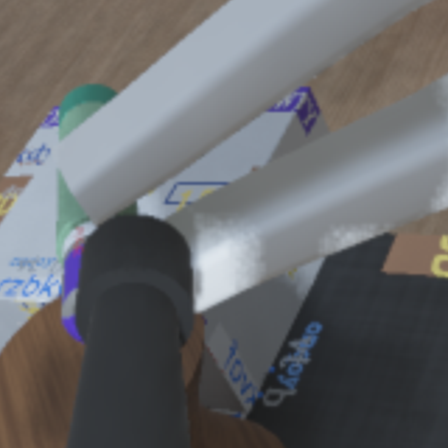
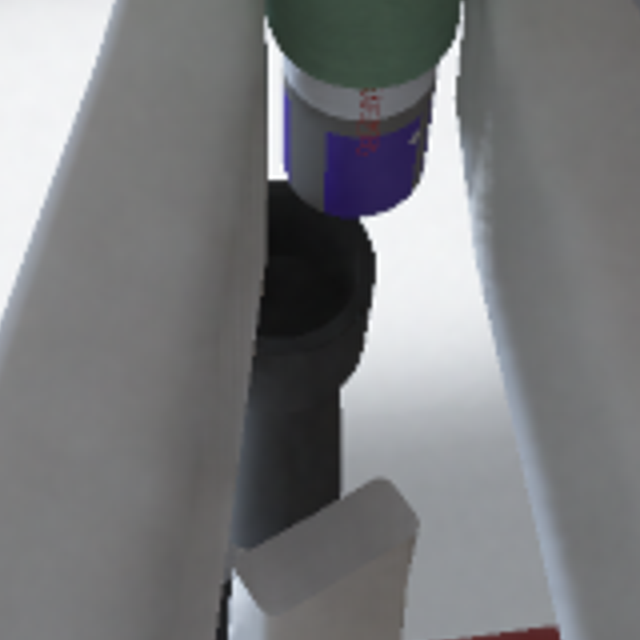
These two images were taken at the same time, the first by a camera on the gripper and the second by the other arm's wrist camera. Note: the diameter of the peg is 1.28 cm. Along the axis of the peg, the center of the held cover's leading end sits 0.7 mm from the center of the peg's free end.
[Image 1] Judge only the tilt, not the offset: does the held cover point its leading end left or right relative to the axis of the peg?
right
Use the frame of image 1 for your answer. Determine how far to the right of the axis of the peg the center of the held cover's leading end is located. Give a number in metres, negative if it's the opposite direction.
0.0059
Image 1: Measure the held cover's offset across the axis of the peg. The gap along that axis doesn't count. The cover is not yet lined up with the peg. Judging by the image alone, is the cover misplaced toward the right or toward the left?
Toward the right
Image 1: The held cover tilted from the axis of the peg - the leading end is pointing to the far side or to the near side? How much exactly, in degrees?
0.9° to the near side
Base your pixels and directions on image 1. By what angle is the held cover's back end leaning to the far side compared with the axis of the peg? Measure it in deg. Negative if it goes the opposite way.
0.9
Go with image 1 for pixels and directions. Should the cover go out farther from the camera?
Yes
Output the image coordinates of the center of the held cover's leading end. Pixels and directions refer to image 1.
[136, 261]
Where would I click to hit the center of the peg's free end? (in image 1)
[102, 317]
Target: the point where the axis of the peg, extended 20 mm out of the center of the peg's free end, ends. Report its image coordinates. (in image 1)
[105, 394]
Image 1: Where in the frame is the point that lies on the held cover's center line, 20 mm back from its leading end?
[133, 337]
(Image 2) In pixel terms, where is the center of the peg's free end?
[353, 162]
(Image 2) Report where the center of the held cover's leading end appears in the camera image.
[279, 264]
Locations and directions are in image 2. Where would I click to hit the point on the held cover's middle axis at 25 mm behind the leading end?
[276, 364]
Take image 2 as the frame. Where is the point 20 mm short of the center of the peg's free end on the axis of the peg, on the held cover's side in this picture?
[346, 266]
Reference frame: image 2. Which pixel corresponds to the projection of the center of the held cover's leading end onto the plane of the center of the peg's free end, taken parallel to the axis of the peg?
[279, 260]
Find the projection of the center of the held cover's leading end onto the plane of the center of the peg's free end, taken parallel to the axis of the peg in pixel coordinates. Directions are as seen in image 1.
[136, 258]
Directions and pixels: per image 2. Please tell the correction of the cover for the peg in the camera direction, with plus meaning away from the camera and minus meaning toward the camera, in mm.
+10.3 mm
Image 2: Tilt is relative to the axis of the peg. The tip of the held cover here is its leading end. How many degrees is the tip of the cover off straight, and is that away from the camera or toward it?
3.9°, toward the camera
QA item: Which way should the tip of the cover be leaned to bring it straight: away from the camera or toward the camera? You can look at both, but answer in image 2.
The tip should be leaned 3.9° away from the camera.
